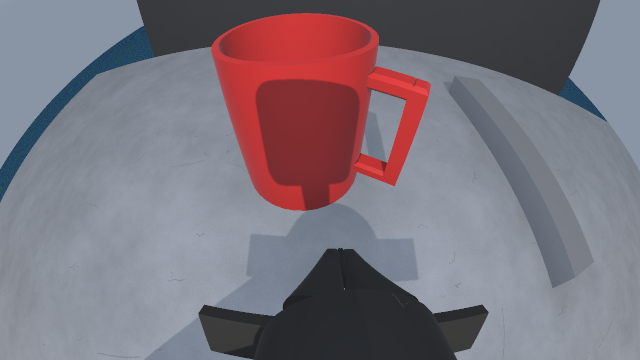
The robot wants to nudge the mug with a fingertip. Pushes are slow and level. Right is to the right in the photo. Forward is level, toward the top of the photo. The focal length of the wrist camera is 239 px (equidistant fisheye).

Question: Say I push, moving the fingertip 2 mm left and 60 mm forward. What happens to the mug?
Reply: It slides, and turns counterclockwise by about 10° (seen from above).

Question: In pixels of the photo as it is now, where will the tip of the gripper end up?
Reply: (333, 169)

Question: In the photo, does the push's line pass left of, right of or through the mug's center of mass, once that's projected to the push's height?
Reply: Right of it

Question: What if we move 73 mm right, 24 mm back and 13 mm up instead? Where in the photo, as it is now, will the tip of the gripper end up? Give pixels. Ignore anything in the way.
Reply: (475, 277)

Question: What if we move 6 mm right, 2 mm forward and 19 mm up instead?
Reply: (354, 237)
